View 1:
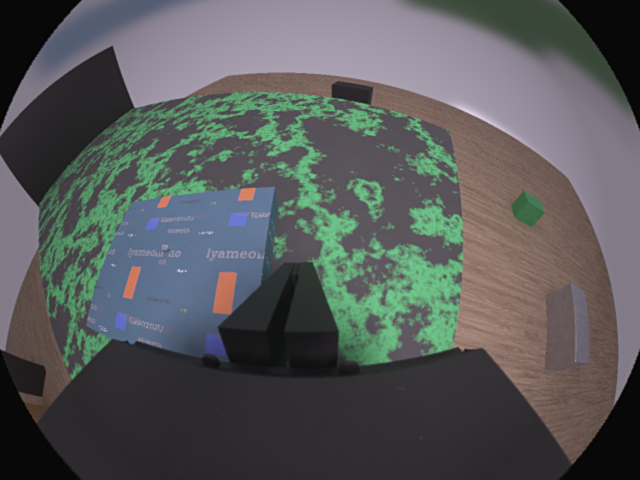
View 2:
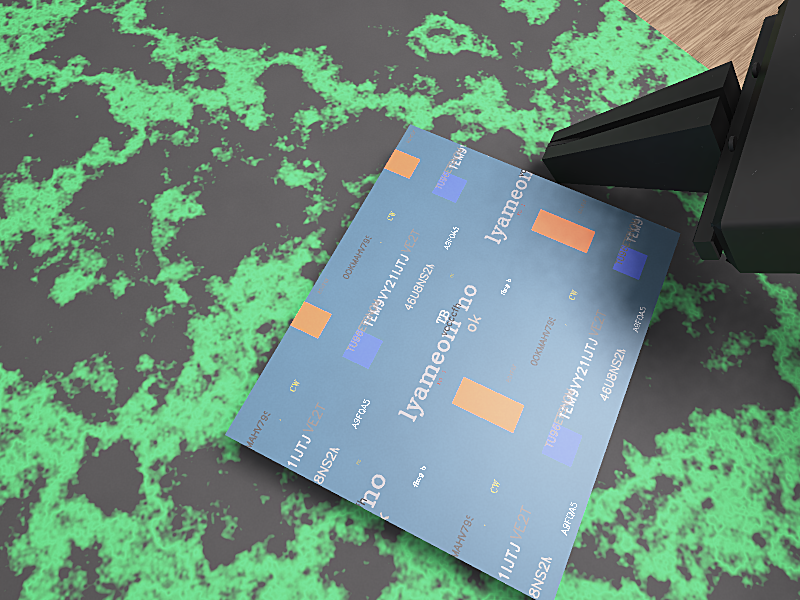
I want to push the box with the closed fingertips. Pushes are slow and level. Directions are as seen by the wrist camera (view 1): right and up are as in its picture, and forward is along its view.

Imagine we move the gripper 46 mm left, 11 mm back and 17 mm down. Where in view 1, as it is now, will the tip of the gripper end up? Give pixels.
(219, 303)

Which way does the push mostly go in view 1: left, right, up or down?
left

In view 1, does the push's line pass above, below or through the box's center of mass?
Below it

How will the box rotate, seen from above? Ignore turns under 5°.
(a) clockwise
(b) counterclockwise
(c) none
a
